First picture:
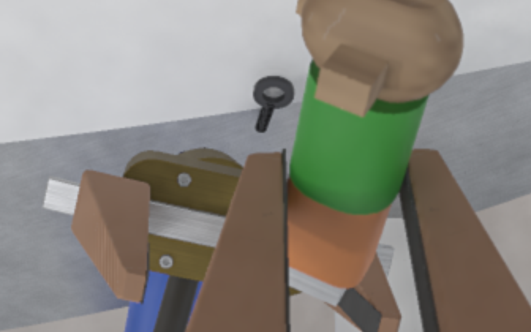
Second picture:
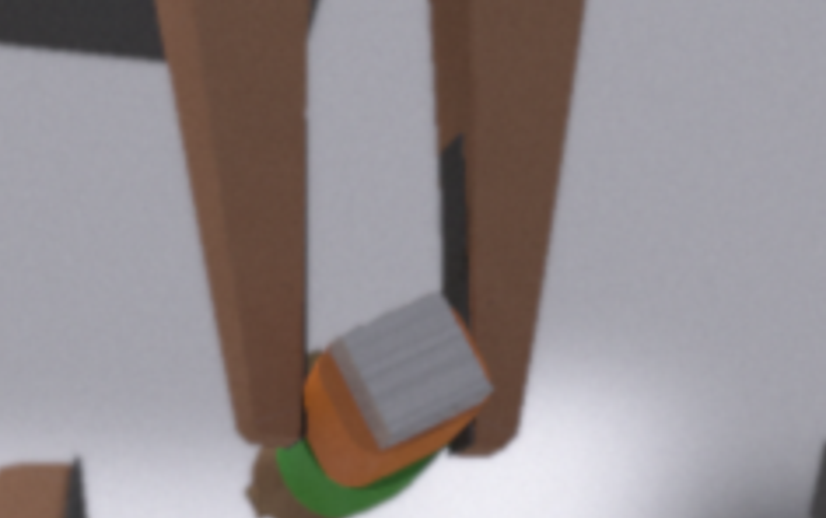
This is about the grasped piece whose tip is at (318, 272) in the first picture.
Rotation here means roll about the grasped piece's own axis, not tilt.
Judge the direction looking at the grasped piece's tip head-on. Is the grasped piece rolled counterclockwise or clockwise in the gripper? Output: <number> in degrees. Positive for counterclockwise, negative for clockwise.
27
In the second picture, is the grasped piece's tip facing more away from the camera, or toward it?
Toward
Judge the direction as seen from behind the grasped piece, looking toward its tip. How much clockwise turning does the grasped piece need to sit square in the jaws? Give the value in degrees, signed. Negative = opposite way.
-27
